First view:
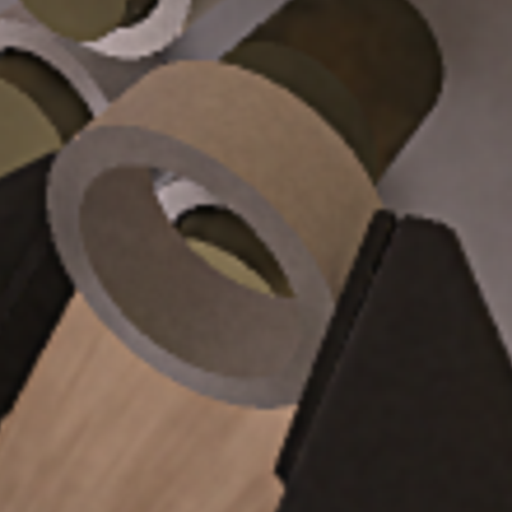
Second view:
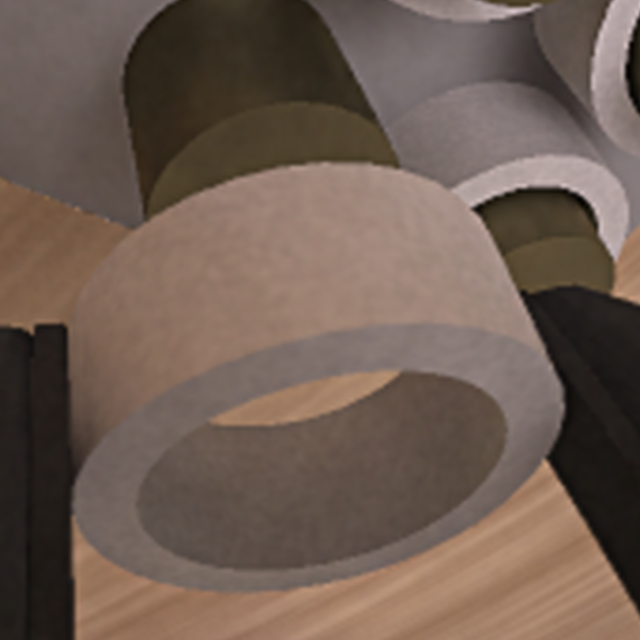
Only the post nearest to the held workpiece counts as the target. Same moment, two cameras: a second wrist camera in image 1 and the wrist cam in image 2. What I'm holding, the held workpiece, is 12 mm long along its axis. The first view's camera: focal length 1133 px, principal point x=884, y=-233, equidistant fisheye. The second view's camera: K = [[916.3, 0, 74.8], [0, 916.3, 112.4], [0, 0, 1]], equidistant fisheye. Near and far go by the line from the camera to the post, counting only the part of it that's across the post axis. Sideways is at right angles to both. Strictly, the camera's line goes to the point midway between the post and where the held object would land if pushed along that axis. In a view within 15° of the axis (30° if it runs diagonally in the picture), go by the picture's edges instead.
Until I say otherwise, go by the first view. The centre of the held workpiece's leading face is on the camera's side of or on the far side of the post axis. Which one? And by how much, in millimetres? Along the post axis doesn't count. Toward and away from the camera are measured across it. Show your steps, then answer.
The first view: leading end at x=247, y=201, post at x=289, y=132
The second view: leading end at x=289, y=331, post at x=276, y=210
Let g be the gap along the axis, d the offset away from the first view's camera, and s the offset downward in the first view
s ≈ 1.5 mm
In the first view it looks 7.7 mm out along the axis: 0.7 g + 0.72 d - 0.01 s = 7.7
In the second view it looks 8.0 mm out along the axis: 0.7 g - 0.3 d - 0.64 s = 8.0
Solving: g = 12.3 mm, d = -1.2 mm
Answer: 1.2 mm to the camera's side
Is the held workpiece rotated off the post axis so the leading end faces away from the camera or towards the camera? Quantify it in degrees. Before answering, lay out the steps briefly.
If it were straight, the held workpiece would be seen about 48° from end-on
It's seen about 47° from end-on
Its rear end leans 48 - 47 = 1° towards the camera, so its leading end points away from the camera
Answer: 1° away
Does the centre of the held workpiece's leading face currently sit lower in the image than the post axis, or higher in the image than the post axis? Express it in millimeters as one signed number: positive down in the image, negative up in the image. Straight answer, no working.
1.5
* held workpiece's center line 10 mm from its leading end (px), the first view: x=197, y=262
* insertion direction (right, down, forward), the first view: [0.03, -0.22, 0.98]
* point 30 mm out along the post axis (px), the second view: x=384, y=561
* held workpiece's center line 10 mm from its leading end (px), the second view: x=318, y=454
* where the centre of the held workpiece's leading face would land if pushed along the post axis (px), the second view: x=252, y=209
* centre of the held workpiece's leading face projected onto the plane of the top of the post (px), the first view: x=305, y=137
